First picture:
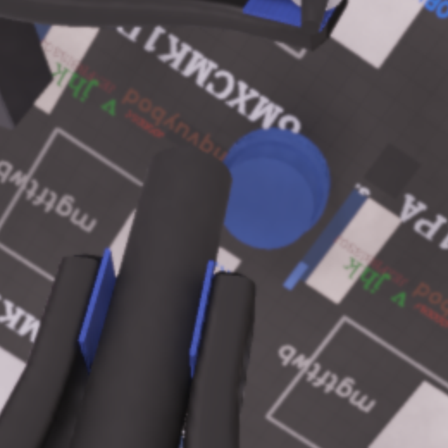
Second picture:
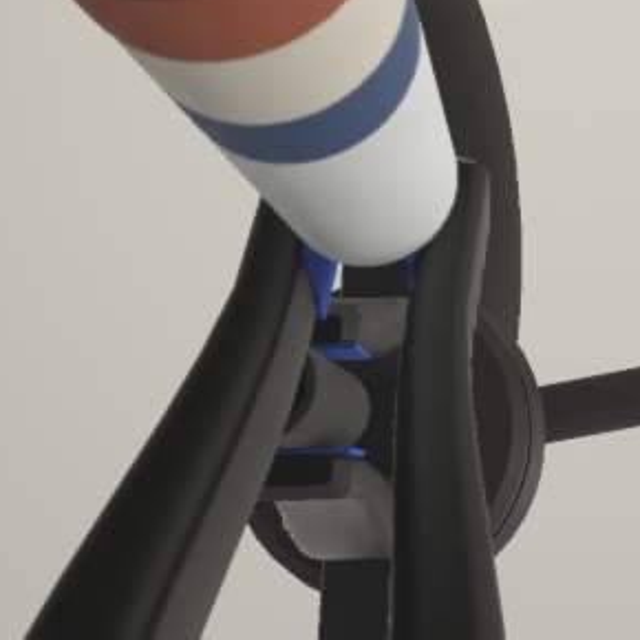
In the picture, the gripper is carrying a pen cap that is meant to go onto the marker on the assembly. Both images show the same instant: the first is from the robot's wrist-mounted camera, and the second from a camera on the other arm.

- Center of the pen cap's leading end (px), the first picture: (190, 173)
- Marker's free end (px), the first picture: (310, 27)
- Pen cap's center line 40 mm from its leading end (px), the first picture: (134, 408)
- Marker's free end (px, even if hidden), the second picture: (397, 227)
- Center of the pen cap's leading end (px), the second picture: (263, 385)
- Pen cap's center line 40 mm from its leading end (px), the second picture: (318, 407)
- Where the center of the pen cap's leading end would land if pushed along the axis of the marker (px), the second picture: (230, 371)
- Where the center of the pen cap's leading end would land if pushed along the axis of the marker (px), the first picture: (209, 95)
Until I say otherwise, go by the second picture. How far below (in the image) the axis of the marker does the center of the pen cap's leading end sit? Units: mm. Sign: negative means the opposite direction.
16.8
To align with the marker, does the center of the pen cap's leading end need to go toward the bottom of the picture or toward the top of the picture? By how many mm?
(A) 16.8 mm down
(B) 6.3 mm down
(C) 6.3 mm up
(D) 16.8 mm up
D
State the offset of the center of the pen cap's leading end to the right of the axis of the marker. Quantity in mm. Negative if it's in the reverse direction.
-18.2
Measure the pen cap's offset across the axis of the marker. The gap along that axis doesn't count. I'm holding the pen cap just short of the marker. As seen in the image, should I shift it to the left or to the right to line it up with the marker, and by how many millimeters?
To the right, 18.2 mm
